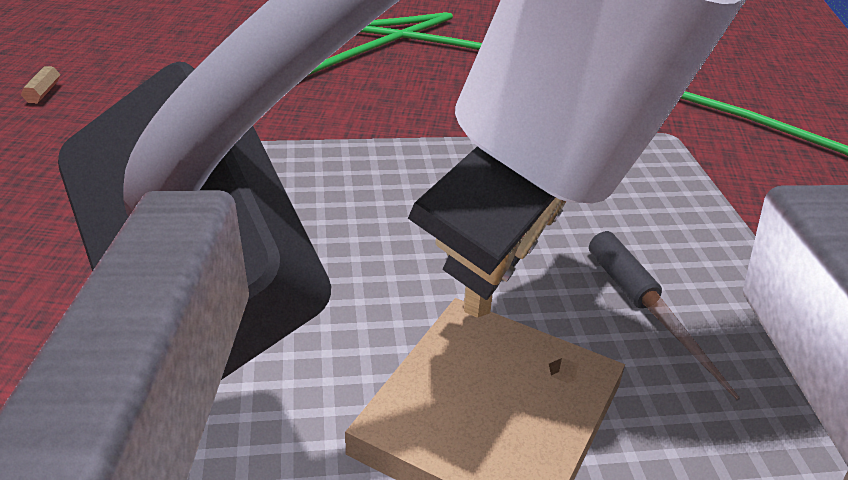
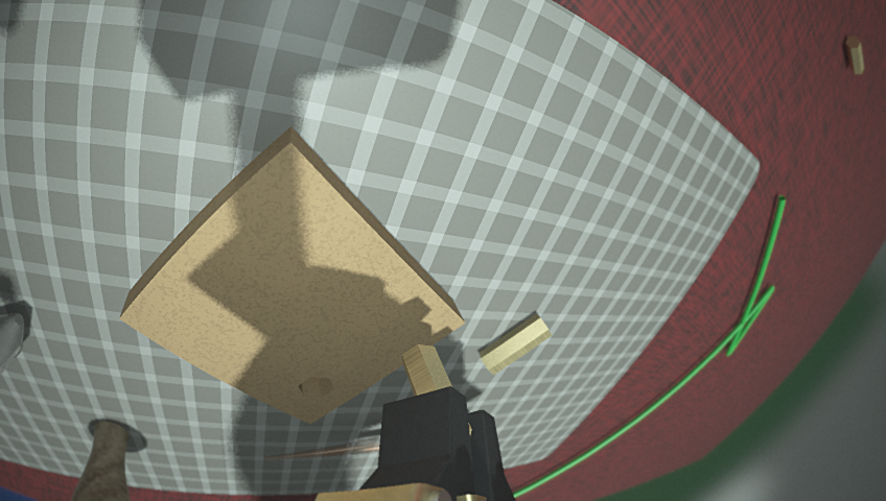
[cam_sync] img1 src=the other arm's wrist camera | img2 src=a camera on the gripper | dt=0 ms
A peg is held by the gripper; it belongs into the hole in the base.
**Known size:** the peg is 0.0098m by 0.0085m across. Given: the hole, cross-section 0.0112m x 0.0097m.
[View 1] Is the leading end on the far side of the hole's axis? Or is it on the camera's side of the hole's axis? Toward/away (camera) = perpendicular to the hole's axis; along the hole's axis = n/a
Far side
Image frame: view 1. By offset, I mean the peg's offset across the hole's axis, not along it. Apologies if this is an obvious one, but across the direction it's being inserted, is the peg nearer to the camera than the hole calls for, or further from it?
further
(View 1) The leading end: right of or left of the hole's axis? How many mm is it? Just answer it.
31.1 mm left
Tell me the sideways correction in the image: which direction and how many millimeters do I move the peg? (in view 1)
Right, 31.1 mm
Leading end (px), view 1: [476, 307]
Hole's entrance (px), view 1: [564, 370]
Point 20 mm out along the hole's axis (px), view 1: [575, 323]
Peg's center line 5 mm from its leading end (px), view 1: [478, 296]
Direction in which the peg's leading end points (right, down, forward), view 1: [-0.05, 0.81, 0.59]
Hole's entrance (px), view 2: [316, 387]
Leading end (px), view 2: [418, 356]
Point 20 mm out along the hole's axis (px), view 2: [327, 446]
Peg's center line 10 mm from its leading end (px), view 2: [431, 386]
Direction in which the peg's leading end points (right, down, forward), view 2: [-0.33, -0.56, 0.76]
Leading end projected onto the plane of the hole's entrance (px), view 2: [408, 330]
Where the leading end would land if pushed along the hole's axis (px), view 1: [474, 328]
